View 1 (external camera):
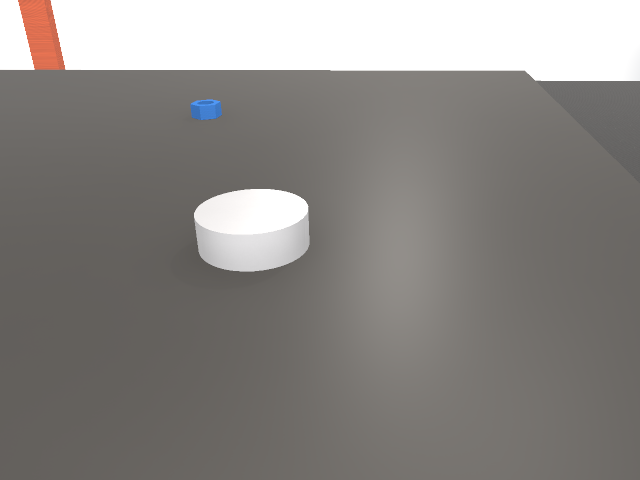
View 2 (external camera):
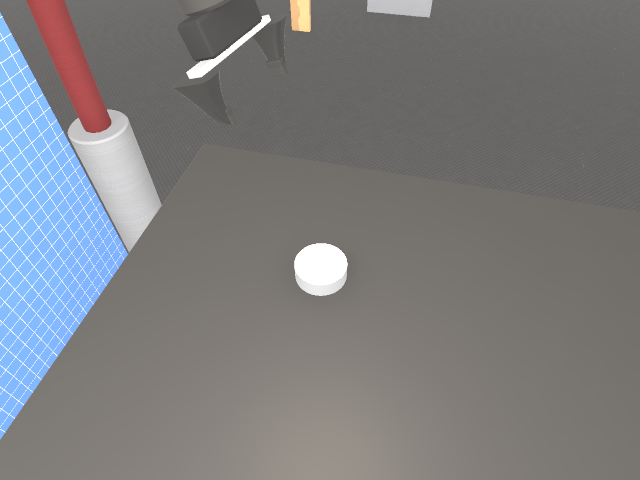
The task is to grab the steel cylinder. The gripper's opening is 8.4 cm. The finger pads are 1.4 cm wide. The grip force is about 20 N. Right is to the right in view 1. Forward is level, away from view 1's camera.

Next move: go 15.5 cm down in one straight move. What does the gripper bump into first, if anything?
Nothing
